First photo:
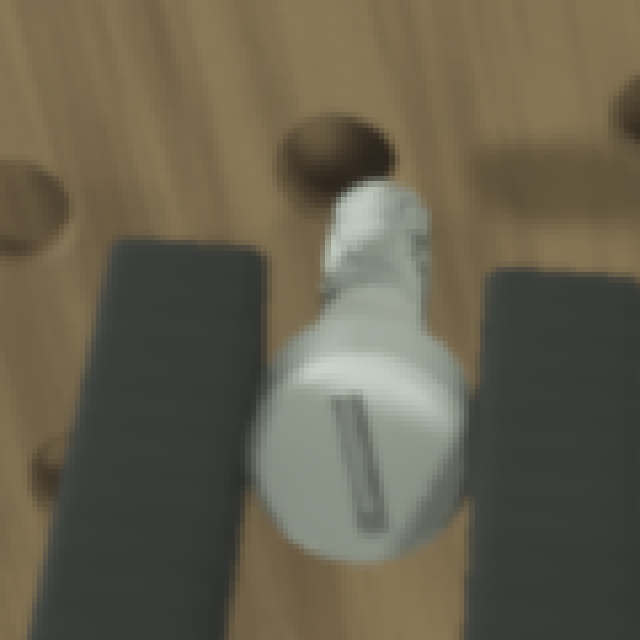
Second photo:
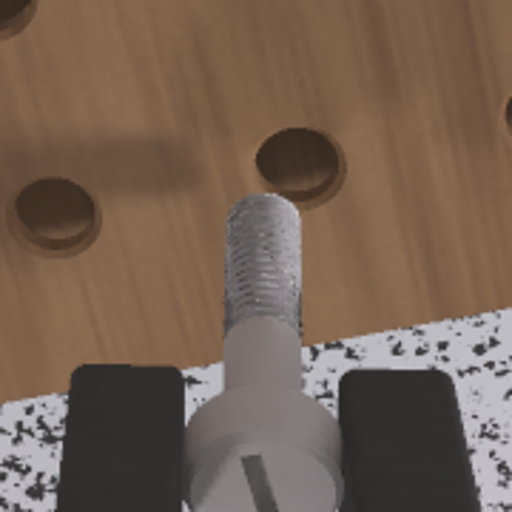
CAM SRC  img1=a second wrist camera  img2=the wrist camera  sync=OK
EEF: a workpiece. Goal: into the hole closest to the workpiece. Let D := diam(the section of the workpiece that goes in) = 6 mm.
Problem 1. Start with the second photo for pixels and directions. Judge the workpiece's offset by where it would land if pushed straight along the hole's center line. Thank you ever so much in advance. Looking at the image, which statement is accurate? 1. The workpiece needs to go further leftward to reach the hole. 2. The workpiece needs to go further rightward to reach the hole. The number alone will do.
2
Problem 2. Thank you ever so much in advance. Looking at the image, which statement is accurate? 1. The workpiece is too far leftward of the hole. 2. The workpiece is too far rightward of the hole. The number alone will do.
1
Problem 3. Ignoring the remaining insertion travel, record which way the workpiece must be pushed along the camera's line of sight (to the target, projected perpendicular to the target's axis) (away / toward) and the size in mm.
Toward, 0.6 mm
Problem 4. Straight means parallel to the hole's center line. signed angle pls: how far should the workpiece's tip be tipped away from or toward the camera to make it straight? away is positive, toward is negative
+10°
